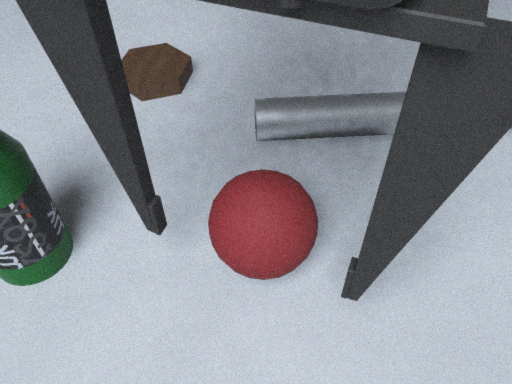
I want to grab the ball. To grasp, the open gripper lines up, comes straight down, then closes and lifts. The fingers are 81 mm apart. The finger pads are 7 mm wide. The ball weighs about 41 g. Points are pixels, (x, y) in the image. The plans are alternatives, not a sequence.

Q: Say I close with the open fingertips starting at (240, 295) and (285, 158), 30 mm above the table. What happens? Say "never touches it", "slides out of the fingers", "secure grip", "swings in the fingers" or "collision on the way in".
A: secure grip

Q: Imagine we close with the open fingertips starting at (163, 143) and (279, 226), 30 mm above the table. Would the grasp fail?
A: Yes.

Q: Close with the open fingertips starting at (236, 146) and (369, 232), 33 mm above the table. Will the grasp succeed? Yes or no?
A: No
